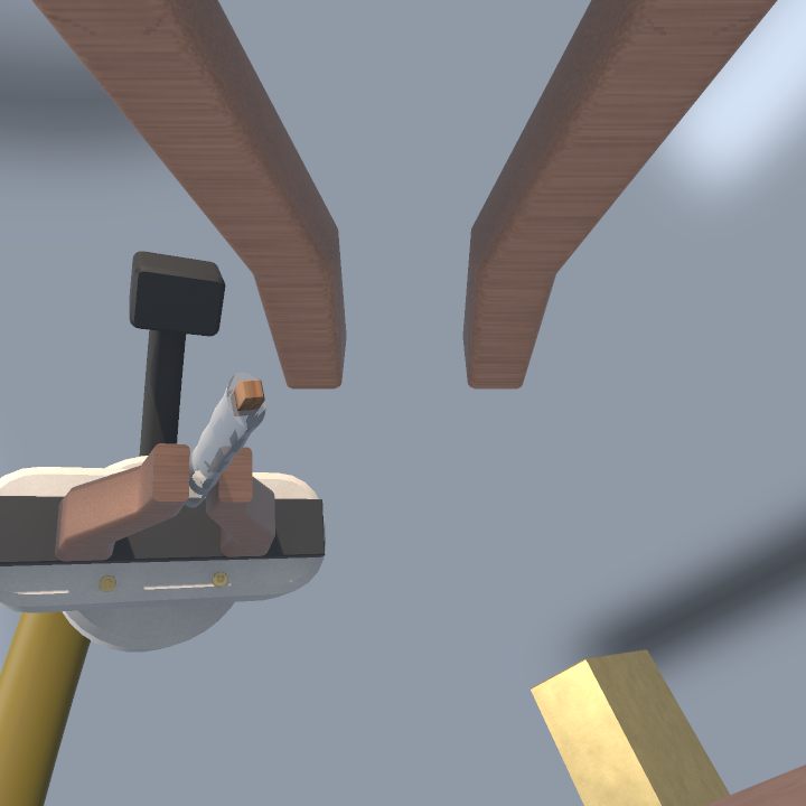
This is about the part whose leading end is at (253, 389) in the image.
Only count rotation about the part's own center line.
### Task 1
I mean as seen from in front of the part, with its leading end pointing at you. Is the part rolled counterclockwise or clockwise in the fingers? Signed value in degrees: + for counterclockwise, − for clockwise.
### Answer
10
